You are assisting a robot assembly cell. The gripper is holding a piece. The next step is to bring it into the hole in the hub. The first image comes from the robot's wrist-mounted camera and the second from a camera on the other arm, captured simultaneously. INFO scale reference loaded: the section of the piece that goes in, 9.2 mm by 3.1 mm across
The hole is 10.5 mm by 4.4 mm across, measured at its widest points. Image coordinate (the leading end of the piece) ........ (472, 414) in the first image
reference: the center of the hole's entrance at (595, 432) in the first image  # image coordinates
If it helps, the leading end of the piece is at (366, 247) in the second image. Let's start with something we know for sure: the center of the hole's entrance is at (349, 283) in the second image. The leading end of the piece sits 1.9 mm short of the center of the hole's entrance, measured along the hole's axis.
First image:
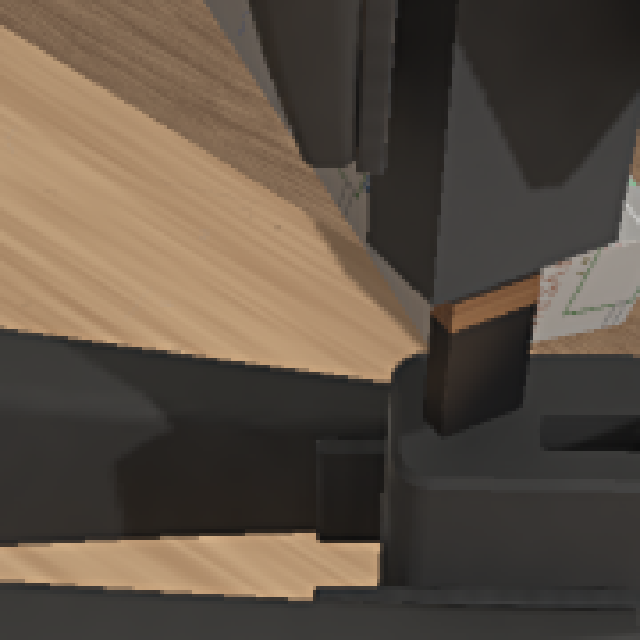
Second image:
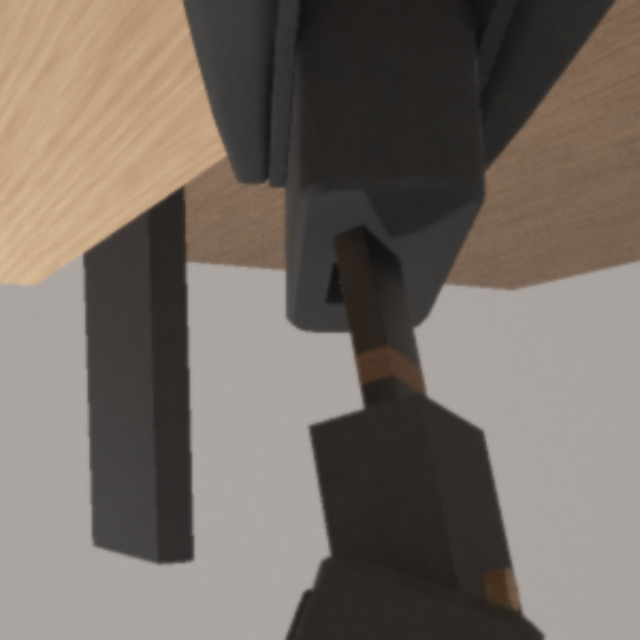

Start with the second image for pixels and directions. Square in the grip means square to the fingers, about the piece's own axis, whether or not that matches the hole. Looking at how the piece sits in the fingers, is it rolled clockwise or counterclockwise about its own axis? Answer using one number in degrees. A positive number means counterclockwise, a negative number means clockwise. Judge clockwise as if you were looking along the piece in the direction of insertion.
31
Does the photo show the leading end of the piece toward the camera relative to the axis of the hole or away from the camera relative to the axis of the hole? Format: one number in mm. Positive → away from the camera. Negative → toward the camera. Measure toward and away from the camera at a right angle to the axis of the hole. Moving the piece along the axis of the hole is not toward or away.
-12
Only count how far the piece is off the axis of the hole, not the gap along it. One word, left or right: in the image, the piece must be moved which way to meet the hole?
left
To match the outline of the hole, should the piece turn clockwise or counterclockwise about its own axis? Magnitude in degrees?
clockwise, 31°
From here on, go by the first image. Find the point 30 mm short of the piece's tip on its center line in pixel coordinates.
(508, 108)
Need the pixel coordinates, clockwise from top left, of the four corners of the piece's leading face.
(424, 420), (501, 390), (520, 408), (442, 439)
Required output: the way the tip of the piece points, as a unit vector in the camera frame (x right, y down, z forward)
[-0.03, 0.64, 0.77]
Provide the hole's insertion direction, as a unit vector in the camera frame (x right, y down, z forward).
[-0.02, 0.52, 0.86]
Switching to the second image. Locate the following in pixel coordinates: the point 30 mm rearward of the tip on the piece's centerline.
(426, 555)
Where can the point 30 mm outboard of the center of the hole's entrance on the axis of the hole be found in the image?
(356, 557)
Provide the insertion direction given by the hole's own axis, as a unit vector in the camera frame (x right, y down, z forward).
[0.00, -0.98, 0.22]
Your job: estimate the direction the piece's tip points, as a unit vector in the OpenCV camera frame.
[-0.15, -0.97, 0.21]
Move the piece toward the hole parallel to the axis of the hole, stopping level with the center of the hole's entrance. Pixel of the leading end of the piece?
(366, 228)
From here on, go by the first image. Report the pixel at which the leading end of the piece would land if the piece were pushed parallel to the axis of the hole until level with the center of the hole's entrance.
(470, 428)
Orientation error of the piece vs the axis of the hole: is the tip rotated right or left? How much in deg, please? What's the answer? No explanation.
right, 1°
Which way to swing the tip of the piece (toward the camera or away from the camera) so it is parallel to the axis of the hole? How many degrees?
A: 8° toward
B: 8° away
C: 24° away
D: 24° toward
B
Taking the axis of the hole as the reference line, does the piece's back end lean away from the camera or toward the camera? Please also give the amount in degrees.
away, 8°
